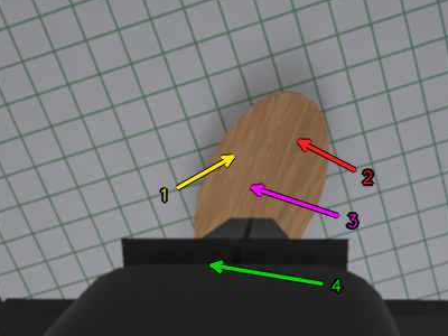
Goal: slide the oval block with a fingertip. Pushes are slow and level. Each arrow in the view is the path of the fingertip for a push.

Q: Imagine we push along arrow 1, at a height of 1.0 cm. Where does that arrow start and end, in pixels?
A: From (178, 187) to (232, 156)

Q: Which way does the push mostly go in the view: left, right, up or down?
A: right

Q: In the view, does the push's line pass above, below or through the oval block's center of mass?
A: Above it

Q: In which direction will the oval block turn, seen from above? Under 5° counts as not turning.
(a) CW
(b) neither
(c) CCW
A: a
